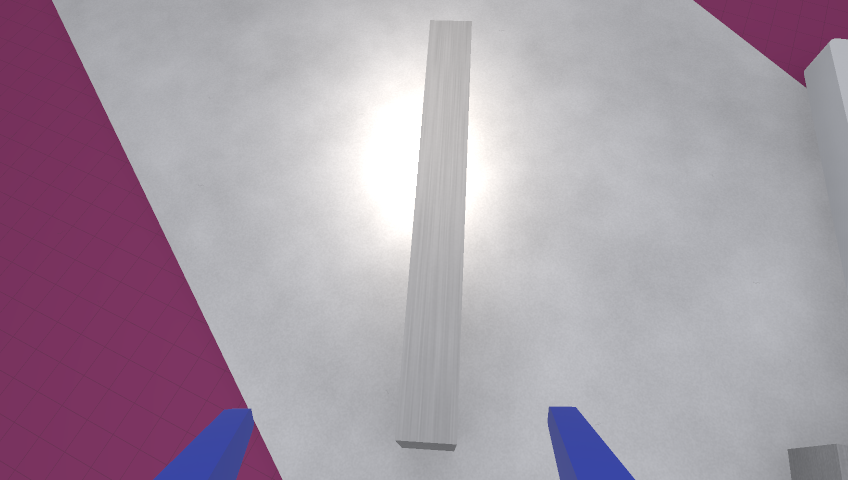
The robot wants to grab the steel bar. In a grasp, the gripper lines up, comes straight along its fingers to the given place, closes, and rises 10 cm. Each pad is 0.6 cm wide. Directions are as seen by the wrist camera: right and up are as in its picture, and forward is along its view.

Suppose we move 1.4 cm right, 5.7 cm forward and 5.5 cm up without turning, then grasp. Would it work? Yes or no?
Yes
